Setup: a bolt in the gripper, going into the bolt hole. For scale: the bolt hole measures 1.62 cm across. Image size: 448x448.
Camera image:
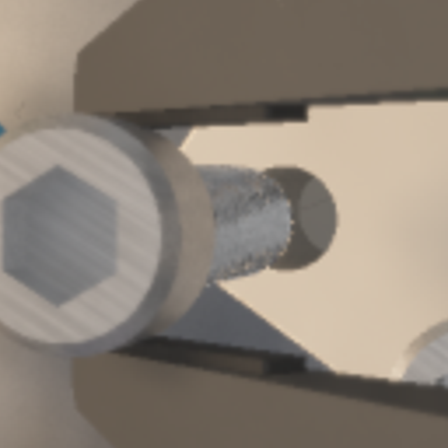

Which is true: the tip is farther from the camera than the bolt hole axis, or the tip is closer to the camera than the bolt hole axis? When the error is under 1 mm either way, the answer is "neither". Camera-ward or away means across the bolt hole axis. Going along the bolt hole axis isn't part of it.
farther
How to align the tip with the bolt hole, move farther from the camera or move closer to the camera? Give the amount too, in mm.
closer, 1.7 mm
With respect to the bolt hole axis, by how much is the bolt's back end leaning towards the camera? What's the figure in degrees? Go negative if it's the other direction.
2
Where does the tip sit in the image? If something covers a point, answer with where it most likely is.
(240, 221)
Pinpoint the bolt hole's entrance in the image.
(284, 218)
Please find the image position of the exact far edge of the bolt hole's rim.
(233, 224)
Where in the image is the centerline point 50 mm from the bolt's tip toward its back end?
(120, 231)
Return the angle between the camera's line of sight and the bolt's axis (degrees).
15°
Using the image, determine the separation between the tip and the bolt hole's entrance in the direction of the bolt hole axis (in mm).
16.8 mm
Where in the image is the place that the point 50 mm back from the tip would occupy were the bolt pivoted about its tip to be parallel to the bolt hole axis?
(105, 238)
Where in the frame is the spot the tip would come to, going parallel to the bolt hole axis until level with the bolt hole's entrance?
(273, 217)
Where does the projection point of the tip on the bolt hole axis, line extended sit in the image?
(251, 222)
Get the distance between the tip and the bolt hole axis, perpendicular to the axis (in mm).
1.7 mm
